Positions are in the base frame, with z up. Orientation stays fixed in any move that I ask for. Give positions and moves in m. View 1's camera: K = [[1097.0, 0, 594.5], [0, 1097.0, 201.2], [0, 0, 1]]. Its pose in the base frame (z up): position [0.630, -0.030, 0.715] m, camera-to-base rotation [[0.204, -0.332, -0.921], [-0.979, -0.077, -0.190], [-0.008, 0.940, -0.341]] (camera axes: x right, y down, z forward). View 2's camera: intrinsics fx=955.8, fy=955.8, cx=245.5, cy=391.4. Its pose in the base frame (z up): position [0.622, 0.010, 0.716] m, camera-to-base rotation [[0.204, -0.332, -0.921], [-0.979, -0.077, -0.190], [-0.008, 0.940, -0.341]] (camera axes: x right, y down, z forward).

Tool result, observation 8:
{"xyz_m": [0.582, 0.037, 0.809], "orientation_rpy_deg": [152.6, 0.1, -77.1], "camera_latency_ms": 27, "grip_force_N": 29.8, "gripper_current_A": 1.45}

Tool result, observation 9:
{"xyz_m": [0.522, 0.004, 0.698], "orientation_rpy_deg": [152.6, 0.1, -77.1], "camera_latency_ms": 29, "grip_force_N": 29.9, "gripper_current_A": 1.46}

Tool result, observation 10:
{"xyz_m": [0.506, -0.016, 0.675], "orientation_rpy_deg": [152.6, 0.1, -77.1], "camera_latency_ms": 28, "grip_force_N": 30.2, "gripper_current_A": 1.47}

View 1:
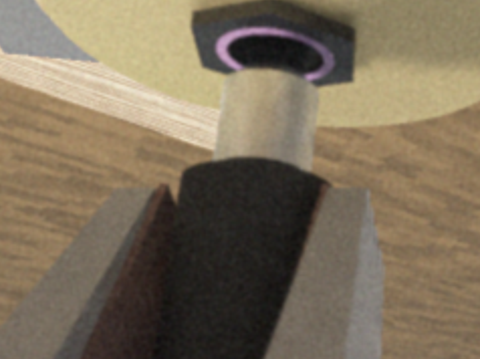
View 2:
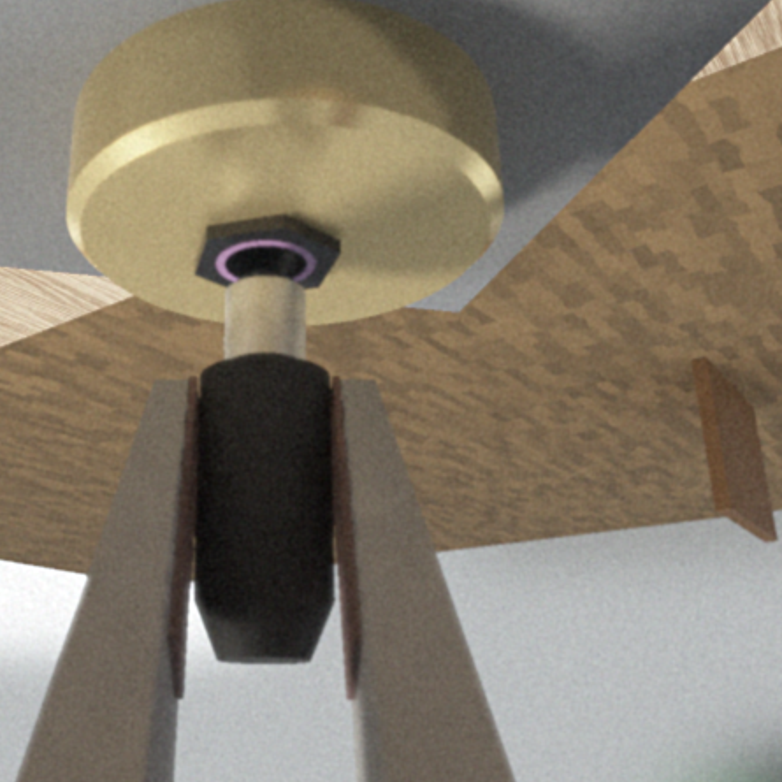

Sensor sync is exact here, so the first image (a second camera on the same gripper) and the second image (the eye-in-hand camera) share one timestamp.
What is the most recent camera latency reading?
28 ms
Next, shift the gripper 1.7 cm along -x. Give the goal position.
[0.489, -0.016, 0.675]
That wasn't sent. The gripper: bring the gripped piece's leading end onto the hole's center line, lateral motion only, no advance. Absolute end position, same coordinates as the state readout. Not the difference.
[0.506, -0.016, 0.675]
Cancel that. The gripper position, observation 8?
[0.582, 0.037, 0.809]
